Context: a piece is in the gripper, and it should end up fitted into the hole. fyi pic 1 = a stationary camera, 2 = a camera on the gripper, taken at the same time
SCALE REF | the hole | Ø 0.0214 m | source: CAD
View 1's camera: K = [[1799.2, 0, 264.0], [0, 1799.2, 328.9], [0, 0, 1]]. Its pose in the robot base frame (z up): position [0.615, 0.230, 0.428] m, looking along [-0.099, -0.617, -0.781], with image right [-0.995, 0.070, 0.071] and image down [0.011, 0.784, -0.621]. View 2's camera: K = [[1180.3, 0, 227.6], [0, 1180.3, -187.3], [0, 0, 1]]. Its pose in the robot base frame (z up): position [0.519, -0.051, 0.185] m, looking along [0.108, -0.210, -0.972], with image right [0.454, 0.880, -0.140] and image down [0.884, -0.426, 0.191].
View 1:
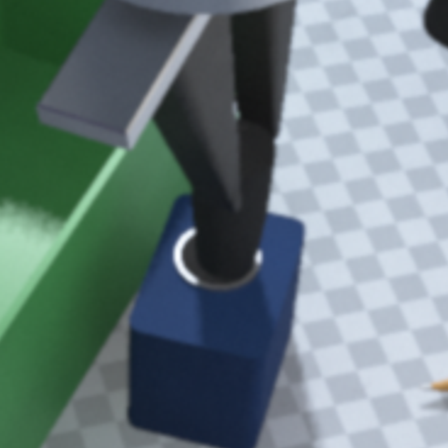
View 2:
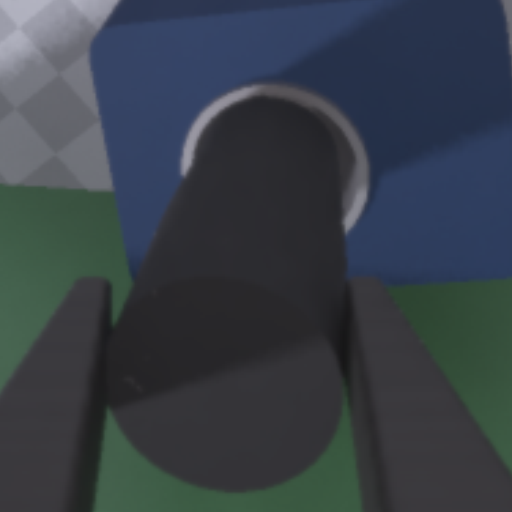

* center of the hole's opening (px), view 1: x=218, y=256
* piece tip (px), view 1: x=226, y=255
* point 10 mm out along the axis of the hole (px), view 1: x=219, y=232
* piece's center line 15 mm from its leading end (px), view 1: x=229, y=219
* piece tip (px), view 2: x=271, y=159
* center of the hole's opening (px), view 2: x=274, y=173
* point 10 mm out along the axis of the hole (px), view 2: x=265, y=214
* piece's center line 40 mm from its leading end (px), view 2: x=225, y=367
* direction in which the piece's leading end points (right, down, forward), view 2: [0.14, -0.20, 0.97]
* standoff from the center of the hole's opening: 0.1 cm
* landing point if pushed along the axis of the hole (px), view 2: x=272, y=155
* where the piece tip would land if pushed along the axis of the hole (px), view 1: x=226, y=258

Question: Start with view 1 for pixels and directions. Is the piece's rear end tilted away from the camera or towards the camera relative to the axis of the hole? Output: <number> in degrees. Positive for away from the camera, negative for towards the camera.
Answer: 0

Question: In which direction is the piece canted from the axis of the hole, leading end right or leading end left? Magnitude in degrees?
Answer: 0°

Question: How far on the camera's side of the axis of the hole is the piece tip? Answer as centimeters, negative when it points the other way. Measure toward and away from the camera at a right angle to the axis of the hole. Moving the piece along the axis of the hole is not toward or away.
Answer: +0.1
